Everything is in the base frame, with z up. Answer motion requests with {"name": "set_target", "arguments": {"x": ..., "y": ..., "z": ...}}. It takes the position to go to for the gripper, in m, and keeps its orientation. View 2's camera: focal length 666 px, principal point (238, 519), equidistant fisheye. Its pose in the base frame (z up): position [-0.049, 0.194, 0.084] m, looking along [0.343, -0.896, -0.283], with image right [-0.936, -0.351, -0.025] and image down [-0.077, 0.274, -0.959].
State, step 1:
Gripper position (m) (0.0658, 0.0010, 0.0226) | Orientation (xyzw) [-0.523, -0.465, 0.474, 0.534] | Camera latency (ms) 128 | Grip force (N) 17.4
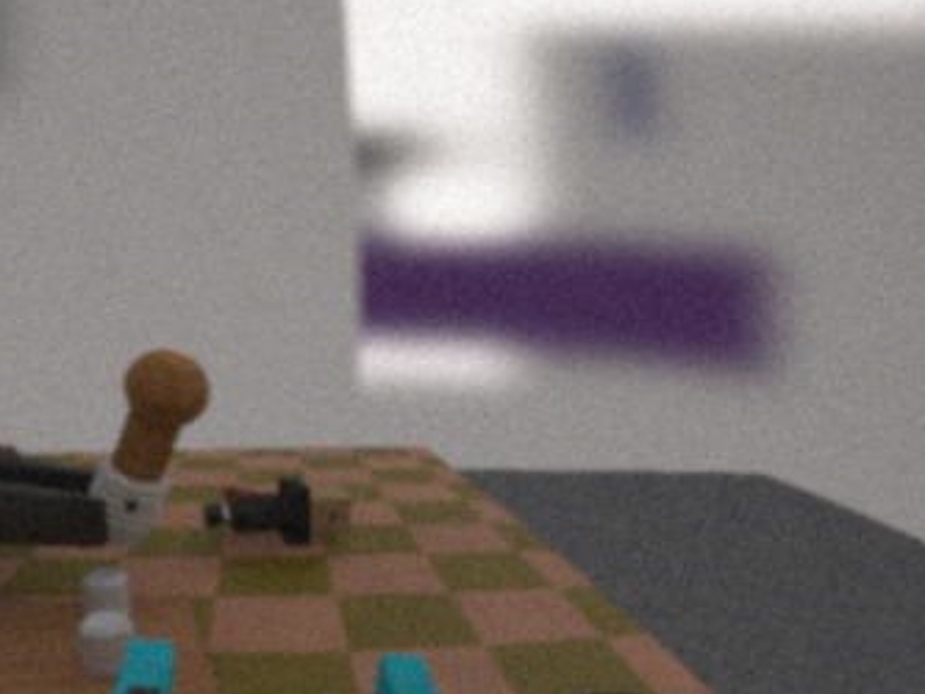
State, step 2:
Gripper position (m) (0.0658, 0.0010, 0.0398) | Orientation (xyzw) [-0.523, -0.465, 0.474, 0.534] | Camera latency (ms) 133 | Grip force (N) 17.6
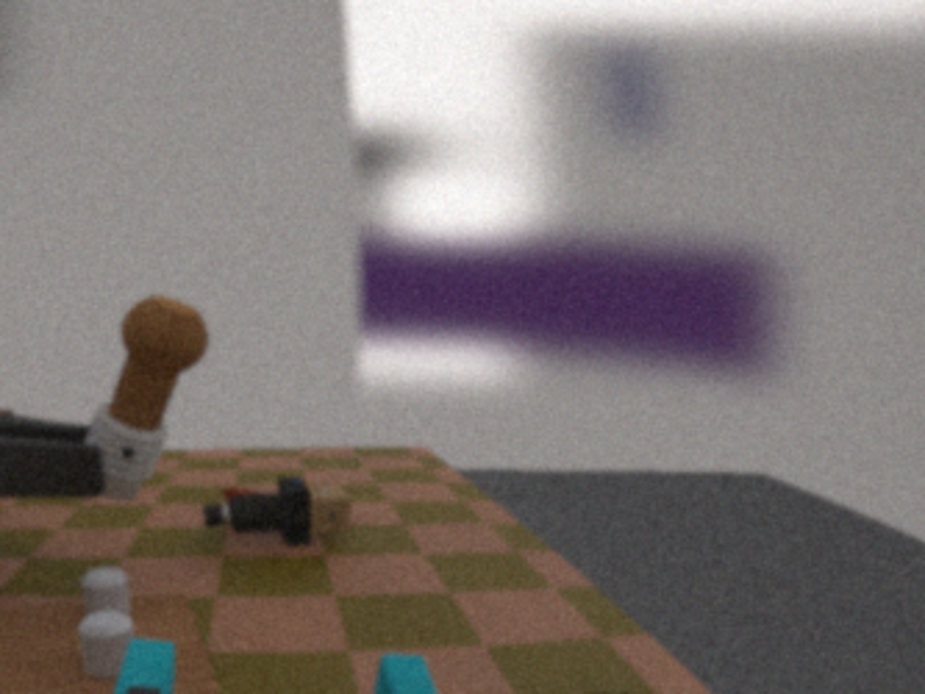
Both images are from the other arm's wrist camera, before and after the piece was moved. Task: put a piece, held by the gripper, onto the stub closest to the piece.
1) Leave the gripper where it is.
{"name": "set_target", "arguments": {"x": 0.0658, "y": 0.0010, "z": 0.0398}}
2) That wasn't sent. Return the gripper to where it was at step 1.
{"name": "set_target", "arguments": {"x": 0.0658, "y": 0.0010, "z": 0.0226}}
